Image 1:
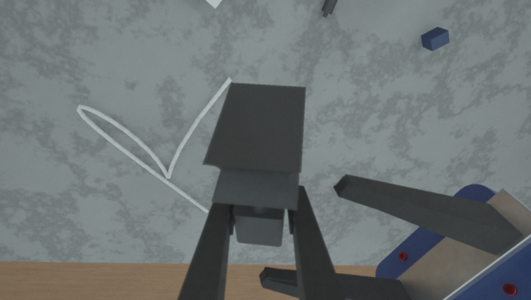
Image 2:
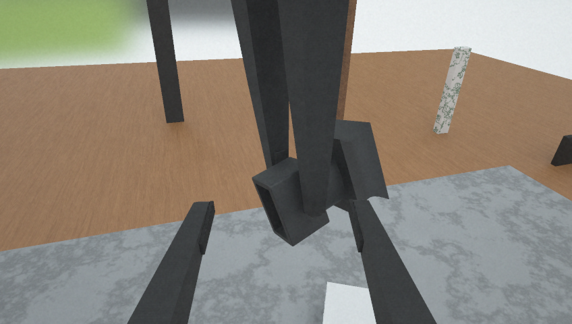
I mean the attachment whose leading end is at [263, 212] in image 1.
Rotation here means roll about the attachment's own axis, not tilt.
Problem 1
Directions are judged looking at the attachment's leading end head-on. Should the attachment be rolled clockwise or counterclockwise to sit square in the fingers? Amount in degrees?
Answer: Clockwise, 8 degrees
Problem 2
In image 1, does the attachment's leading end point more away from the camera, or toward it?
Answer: Away
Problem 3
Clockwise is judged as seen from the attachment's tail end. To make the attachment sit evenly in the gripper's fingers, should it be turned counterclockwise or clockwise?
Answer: Counterclockwise
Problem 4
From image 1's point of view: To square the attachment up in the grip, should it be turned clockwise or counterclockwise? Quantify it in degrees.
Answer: Counterclockwise, 8 degrees
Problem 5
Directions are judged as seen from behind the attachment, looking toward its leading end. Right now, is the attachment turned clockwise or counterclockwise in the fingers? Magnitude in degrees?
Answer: Clockwise, 8 degrees
